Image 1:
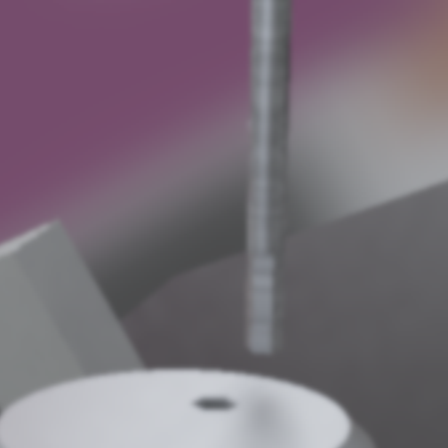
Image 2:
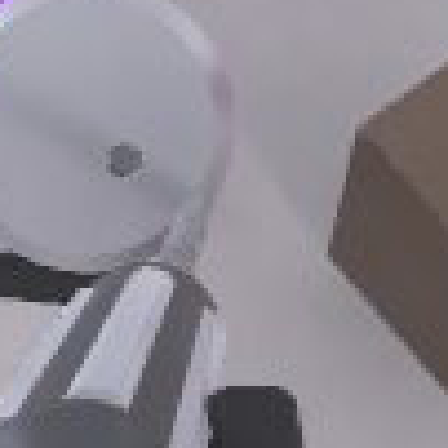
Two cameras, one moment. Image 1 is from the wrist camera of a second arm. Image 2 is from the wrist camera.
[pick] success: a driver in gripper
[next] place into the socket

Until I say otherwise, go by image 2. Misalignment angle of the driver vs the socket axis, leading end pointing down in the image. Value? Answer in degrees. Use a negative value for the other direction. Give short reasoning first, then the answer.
Leading end at [197, 210]
50 mm back along its center line: [173, 270]
If it were straight, that would be at [196, 267]
The difference has a component of 3.0 px down in the image
At about 10.98 px/mm, that's 3.0 / 10.98 = 0.3 mm
Its rear end leans asin(0.3 / 50) = 0° that way
Final answer: 0

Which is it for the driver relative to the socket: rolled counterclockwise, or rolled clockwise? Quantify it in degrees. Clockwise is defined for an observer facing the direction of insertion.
Can't tell exactly from this view: probably between 40° clockwise and 6° clockwise. A closer look or another angle would help.

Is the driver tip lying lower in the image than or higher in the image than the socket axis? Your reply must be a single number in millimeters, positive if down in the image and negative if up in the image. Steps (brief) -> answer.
Leading end at [197, 210], socket at [123, 161]
Gap along the axis ≈ 2.6 mm
Pushed straight in, it lands at [197, 208]
Its miss has a component of 46.7 px down in the image
Scale that way ≈ 8.46 px/mm
Offset = 46.7 / 8.46 = 5.5 mm
Final answer: 5.5

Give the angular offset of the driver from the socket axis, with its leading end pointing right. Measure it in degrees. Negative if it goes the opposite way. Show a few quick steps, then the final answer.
Leading end at [197, 210]
50 mm back along its center line: [173, 270]
If it were straight, that would be at [196, 267]
The difference has a component of 23.4 px left
At about 11.05 px/mm, that's 23.4 / 11.05 = 2.1 mm
Its rear end leans asin(2.1 / 50) = 2° that way, so its leading end points right
Final answer: 2
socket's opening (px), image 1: [215, 403]
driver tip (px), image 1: [264, 349]
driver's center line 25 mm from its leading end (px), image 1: [270, 92]
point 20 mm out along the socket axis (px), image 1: [216, 185]
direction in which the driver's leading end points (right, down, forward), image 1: [-0.01, 0.96, 0.26]
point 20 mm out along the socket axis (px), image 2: [116, 175]
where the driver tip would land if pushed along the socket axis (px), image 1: [263, 375]
